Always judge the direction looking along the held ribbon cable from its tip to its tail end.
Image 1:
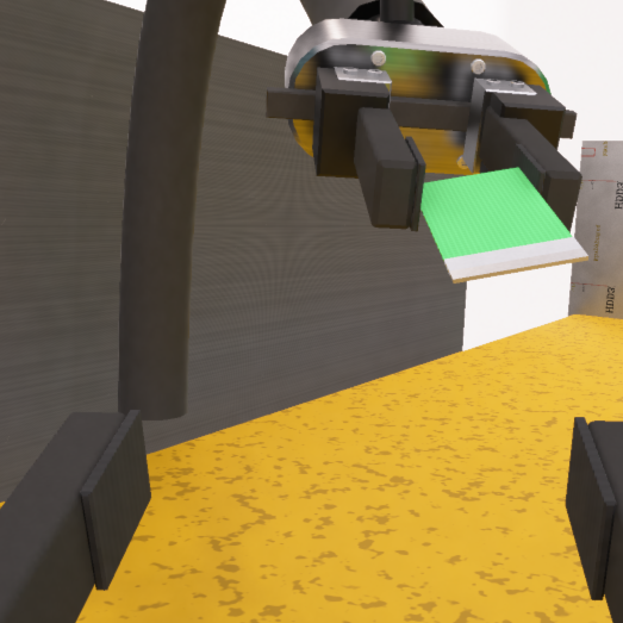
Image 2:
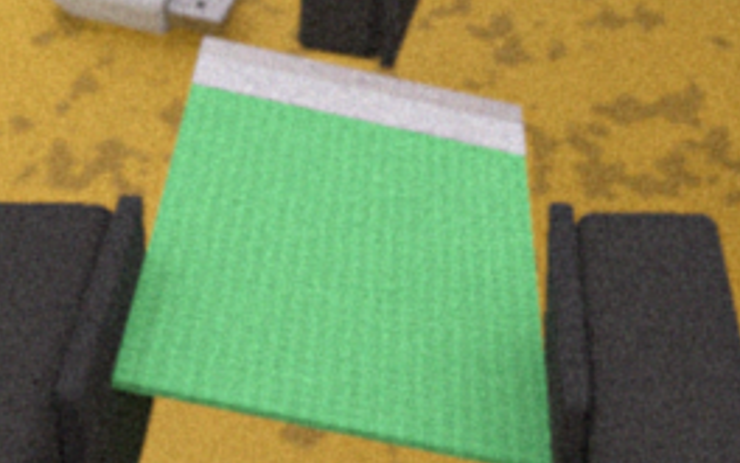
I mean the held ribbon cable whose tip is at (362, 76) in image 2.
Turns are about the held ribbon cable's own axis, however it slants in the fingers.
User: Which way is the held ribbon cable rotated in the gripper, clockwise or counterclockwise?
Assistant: counterclockwise
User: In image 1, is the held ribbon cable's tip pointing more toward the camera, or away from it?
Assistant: toward
